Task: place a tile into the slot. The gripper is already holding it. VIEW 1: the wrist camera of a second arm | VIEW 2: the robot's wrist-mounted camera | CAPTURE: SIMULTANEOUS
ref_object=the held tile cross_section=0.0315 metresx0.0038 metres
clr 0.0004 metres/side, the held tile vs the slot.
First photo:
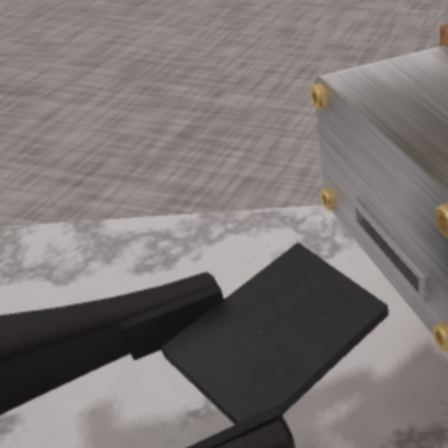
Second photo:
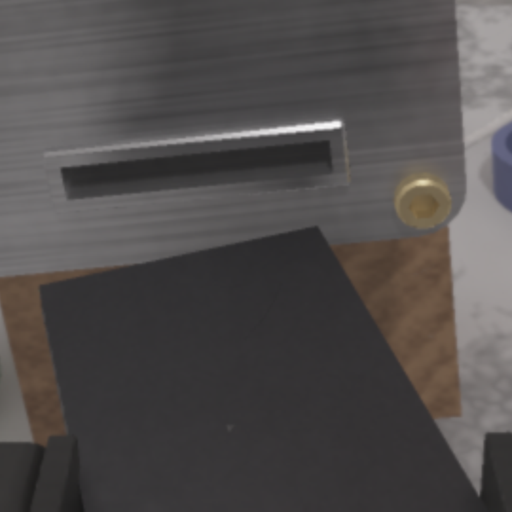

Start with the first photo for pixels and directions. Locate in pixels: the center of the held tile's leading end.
x=342, y=276
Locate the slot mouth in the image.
x=385, y=247
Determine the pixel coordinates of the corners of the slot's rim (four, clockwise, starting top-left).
x=355, y=207, x=418, y=279, x=418, y=293, x=356, y=221
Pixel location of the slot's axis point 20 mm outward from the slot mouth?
x=310, y=275
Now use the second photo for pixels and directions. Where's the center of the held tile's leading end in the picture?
x=183, y=266
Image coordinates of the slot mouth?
x=196, y=170
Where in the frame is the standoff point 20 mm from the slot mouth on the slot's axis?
x=183, y=269
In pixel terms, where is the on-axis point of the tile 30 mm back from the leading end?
x=271, y=488
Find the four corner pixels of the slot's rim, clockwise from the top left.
x=59, y=167, x=329, y=139, x=333, y=173, x=66, y=200
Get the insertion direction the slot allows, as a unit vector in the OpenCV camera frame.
[0.02, -0.34, 0.94]
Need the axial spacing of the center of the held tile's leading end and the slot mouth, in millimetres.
11.5 mm
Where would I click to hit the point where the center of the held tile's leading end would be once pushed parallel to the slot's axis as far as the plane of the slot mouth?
x=190, y=210
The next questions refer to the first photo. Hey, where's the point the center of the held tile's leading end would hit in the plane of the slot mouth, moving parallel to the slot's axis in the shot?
x=383, y=261
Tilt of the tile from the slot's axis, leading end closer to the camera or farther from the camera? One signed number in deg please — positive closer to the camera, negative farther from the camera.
-8.0
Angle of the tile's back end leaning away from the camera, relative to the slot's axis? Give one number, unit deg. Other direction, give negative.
-8.0
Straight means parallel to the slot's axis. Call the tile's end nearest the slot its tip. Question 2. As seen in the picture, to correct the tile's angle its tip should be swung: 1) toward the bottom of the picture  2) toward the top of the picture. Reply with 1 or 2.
1
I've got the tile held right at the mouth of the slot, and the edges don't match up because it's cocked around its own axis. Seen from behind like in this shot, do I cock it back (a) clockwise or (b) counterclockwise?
b
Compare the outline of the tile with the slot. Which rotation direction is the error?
Clockwise
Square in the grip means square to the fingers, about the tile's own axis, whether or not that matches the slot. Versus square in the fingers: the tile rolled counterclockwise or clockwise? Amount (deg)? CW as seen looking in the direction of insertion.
clockwise, 1.0 deg
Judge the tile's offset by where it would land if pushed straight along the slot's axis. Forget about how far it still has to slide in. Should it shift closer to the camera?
Yes
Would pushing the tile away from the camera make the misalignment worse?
Yes
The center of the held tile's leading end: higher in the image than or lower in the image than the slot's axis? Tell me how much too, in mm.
lower, 2.9 mm
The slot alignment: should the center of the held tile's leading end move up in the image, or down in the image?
up
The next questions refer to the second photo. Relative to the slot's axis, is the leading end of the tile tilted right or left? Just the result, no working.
left
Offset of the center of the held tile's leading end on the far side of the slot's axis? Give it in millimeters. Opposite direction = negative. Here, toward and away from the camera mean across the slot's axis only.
5.5
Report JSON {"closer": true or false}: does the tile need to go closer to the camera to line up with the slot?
{"closer": true}
